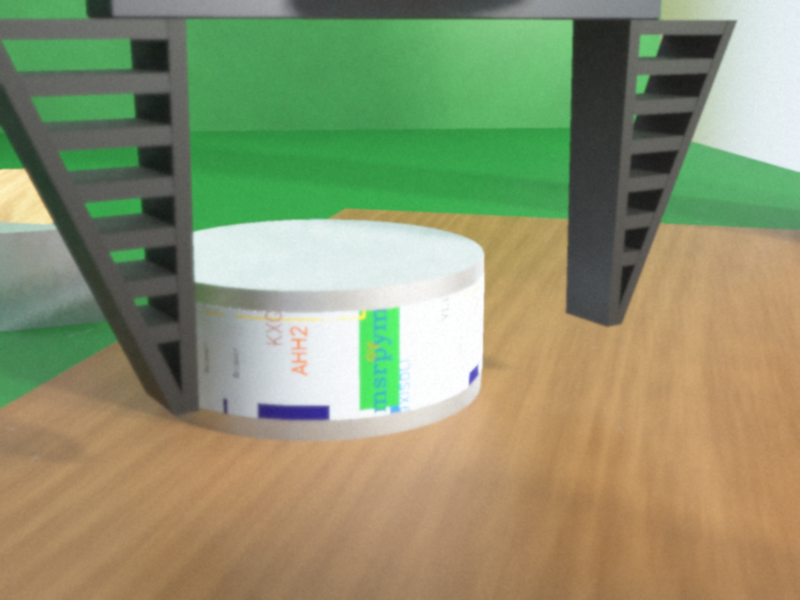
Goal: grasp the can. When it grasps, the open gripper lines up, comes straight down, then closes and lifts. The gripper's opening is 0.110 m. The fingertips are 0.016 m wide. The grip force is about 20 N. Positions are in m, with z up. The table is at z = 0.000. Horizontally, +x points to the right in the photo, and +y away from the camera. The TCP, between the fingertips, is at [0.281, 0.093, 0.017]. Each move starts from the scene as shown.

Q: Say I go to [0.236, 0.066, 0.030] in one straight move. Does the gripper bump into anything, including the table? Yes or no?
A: Yes

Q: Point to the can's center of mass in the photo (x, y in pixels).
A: [318, 315]

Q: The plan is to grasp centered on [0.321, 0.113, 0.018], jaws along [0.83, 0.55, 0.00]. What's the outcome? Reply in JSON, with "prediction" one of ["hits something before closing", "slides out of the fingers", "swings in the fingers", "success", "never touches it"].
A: {"prediction": "hits something before closing"}

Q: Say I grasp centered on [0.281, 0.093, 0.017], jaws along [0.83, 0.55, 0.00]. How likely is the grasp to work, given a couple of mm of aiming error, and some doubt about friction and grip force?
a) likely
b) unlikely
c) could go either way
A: b

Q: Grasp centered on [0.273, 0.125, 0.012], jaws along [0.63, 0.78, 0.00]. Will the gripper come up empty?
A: No
